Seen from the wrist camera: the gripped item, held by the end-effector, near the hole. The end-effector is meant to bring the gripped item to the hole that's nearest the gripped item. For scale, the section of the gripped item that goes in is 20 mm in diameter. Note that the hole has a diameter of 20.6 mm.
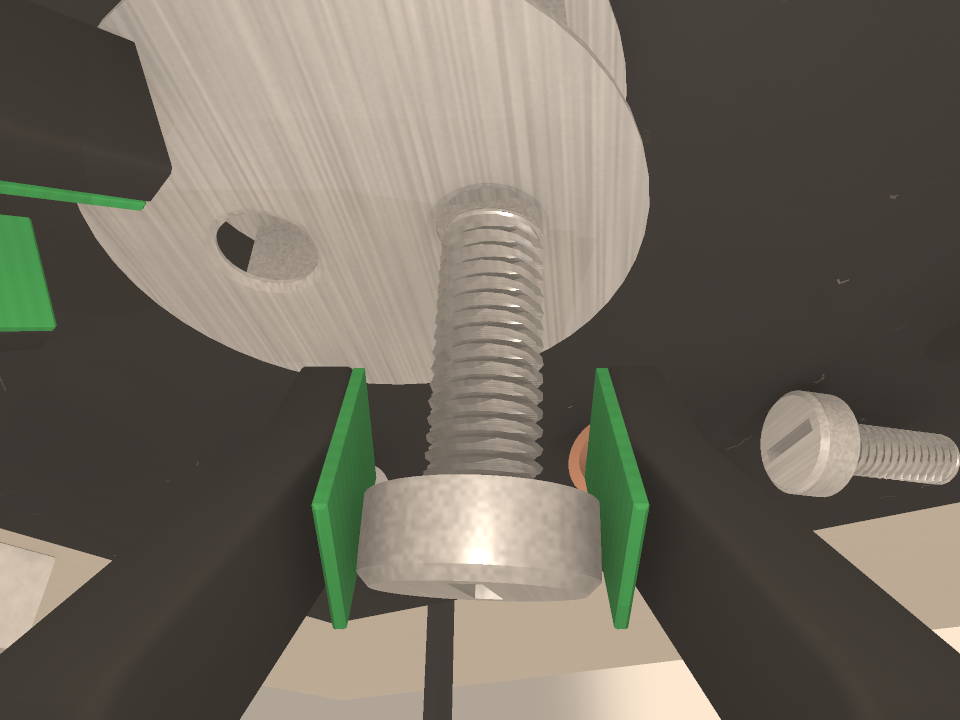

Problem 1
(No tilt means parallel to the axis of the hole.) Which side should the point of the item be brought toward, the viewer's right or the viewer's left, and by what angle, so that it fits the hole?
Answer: The viewer's left, 3°
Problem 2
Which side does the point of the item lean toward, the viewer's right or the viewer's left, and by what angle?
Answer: The viewer's right, 3°
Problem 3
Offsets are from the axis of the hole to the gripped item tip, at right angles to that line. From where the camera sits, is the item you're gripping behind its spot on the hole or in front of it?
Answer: In front
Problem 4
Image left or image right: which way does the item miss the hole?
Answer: Image right
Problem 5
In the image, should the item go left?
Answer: Yes
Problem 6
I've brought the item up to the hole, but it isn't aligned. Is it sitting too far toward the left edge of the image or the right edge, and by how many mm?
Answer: The right edge, 1.0 mm
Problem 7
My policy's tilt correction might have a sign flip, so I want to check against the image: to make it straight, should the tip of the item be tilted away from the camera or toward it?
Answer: The tip should be tilted away from the camera.
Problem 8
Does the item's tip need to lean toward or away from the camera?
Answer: It needs to lean away from the camera.
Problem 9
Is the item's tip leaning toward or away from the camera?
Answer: It's leaning toward the camera.
